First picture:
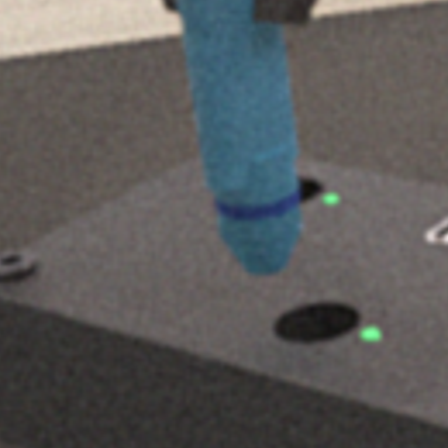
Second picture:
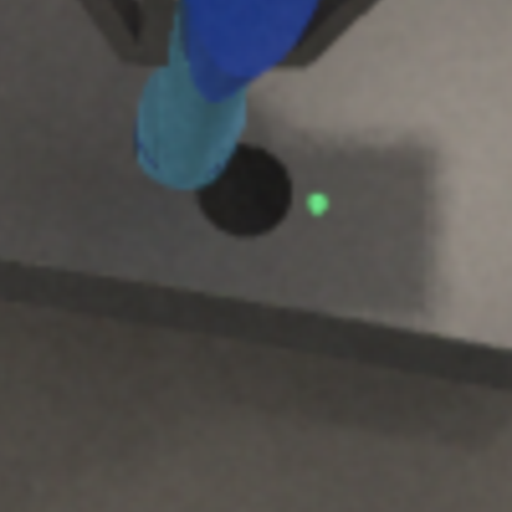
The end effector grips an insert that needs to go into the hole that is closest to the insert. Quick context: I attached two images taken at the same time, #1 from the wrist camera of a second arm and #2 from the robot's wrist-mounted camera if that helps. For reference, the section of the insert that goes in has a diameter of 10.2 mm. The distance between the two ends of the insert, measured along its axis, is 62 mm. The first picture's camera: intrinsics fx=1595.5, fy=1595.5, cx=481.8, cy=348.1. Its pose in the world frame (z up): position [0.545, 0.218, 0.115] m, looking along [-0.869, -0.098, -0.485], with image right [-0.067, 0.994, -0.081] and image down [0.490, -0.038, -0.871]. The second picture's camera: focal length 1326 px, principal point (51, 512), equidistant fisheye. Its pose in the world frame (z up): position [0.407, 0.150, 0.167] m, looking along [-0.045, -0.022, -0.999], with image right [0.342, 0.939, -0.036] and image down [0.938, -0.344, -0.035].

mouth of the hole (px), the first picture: (317, 322)
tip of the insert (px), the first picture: (266, 265)
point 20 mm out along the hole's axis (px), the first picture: (294, 171)
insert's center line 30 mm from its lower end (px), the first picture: (233, 32)
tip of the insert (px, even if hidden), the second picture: (178, 155)
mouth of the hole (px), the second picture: (244, 190)
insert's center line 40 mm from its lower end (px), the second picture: (225, 11)
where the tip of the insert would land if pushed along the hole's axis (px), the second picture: (175, 170)
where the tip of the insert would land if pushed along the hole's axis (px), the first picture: (272, 306)

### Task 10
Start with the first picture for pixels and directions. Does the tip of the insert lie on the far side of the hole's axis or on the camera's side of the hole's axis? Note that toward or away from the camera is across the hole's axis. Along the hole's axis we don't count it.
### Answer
far side

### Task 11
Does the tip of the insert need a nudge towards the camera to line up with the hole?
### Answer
yes

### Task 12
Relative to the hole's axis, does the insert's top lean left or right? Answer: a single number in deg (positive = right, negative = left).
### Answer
1
